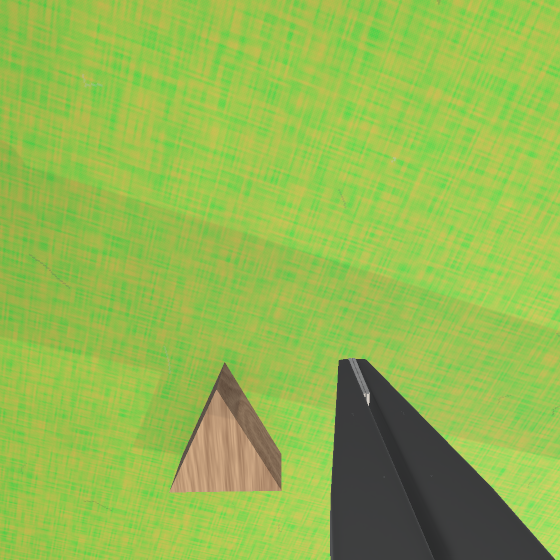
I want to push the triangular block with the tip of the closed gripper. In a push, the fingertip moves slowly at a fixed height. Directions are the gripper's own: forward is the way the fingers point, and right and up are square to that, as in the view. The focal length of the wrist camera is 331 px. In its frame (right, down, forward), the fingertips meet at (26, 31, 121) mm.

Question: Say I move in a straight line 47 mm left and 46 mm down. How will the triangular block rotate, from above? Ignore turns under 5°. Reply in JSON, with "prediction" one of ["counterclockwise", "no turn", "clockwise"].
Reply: {"prediction": "clockwise"}

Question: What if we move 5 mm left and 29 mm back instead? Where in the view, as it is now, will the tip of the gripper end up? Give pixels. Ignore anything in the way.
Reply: (356, 419)

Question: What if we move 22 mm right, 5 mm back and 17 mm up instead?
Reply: (423, 325)

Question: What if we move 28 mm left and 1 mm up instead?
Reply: (276, 363)

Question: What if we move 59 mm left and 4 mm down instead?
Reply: (190, 377)
